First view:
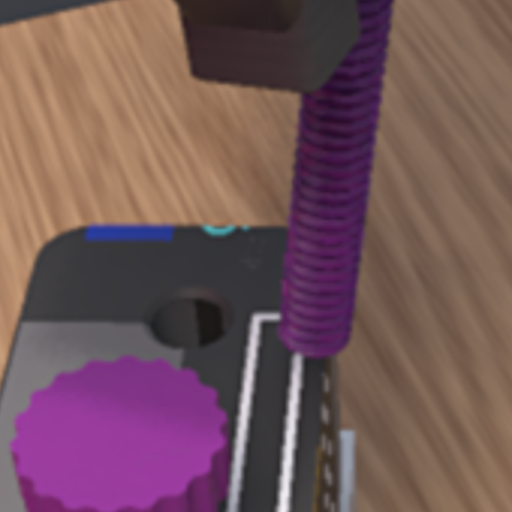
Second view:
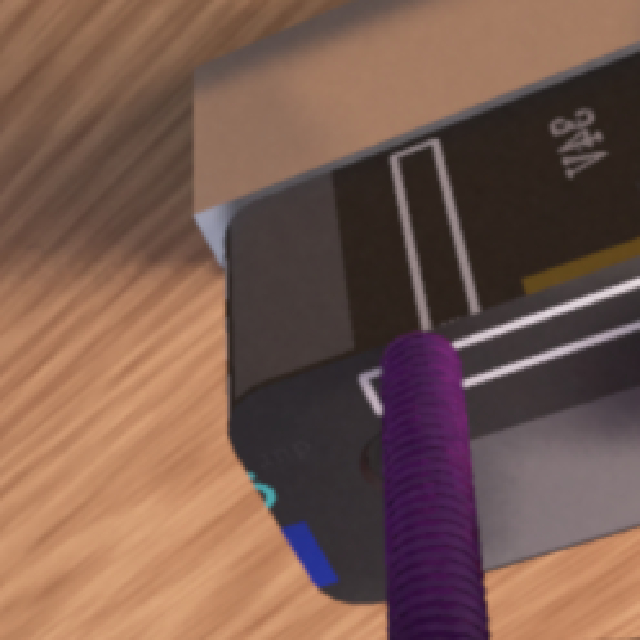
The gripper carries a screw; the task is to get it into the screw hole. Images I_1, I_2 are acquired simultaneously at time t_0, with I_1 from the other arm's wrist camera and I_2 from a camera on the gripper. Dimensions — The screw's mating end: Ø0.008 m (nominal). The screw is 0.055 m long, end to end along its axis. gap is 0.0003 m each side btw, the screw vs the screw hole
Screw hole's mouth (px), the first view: [188, 317]
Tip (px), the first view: [314, 335]
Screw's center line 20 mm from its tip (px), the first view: [331, 183]
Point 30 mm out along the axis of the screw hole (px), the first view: [164, 94]
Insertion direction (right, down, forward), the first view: [-0.02, 0.72, 0.69]
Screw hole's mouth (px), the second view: [409, 460]
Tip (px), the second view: [420, 363]
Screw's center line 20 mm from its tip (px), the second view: [428, 489]
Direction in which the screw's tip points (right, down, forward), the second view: [0.13, -0.53, 0.84]
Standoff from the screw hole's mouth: 3 mm
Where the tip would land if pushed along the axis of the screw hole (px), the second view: [416, 343]
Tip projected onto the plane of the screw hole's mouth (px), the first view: [315, 357]

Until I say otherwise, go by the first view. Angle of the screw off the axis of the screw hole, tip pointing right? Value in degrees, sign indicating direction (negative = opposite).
-6.9

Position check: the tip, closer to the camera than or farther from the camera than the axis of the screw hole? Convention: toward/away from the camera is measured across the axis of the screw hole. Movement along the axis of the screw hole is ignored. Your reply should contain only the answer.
Closer

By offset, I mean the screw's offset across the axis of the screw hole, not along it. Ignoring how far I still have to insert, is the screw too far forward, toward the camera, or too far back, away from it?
It's too far forward.

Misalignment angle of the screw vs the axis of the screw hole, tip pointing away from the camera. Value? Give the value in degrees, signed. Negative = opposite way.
-1.2

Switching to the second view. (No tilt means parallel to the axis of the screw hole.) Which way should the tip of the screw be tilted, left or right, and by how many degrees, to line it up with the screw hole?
Left, 3.6 degrees

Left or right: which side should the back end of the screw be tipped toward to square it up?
Right
